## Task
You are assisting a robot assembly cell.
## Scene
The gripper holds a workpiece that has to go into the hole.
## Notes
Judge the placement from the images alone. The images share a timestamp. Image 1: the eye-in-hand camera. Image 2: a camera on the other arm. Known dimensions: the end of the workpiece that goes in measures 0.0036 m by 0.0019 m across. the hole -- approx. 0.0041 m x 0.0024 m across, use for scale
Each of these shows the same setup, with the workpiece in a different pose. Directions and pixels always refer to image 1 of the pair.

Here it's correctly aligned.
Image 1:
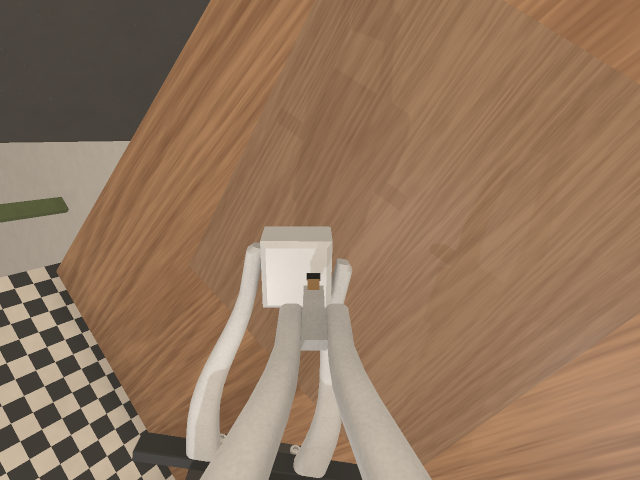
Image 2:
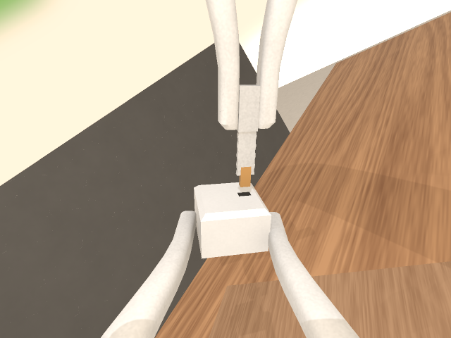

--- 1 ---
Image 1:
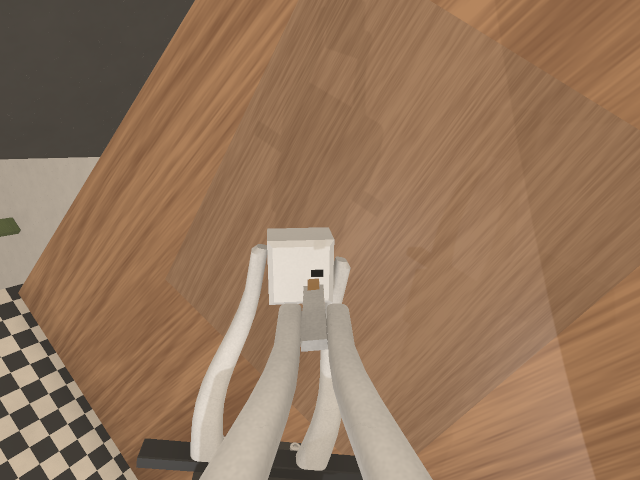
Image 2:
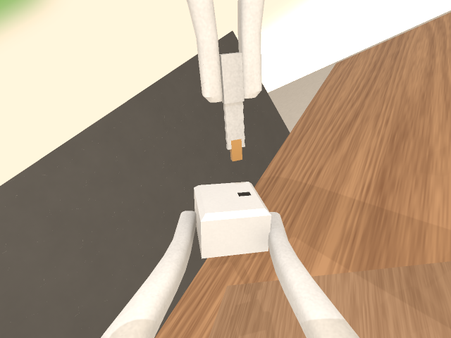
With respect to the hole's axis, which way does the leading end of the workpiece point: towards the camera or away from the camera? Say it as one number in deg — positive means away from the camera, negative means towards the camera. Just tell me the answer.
-0.7
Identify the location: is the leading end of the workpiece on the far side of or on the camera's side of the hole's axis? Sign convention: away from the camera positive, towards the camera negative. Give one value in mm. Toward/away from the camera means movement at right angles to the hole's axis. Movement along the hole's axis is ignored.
-3.1
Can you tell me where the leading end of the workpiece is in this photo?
[313, 281]
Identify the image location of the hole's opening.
[317, 273]
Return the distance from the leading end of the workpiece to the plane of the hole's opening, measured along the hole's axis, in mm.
12.2
